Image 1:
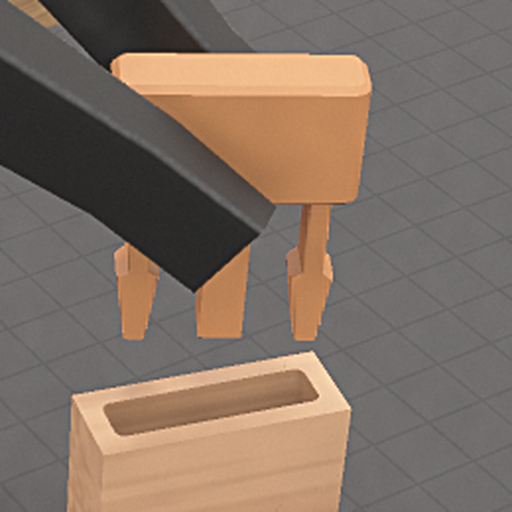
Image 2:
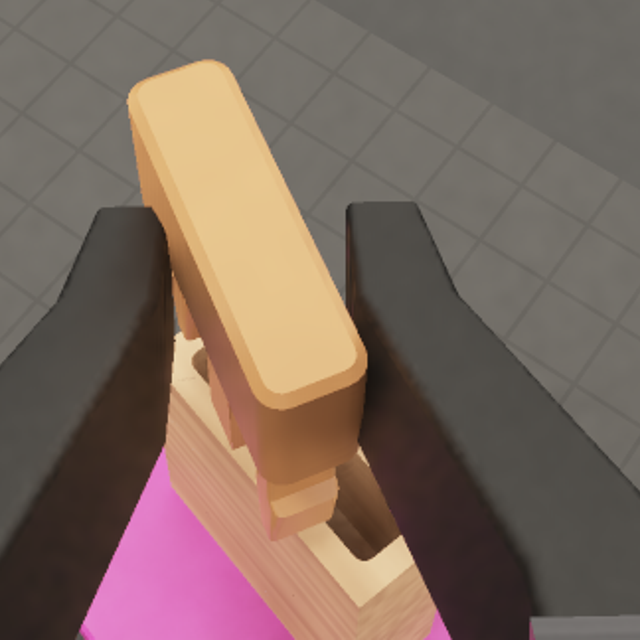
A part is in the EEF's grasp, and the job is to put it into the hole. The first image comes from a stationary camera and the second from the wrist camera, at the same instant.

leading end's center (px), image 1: (217, 325)
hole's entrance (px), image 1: (211, 402)
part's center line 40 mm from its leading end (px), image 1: (238, 97)
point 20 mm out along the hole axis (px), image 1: (220, 295)
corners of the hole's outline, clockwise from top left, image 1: (99, 404), (301, 367), (322, 399), (117, 437)
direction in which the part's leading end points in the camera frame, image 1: [0.00, 0.77, 0.64]
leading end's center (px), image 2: (252, 415)
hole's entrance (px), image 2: (298, 438)
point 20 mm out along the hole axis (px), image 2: (299, 368)
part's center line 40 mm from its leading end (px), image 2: (242, 242)
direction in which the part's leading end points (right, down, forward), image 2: [0.00, 0.53, 0.85]
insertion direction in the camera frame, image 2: [0.00, 0.52, 0.85]
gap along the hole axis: 0.0106 m
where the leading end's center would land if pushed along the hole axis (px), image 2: (254, 449)
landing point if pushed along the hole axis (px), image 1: (212, 380)
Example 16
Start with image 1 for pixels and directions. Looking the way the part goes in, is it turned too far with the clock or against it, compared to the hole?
With it
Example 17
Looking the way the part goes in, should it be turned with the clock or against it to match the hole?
Against it
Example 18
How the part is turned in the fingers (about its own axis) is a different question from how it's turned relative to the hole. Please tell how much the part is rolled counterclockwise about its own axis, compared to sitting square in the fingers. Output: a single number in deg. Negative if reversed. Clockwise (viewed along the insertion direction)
21
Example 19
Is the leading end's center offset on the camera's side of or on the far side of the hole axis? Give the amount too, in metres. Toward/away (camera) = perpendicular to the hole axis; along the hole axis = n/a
far side, 0.0054 m
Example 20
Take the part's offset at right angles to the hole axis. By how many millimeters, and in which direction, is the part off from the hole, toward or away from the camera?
5.4 mm away from the camera
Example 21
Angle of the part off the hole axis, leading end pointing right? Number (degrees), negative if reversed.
0
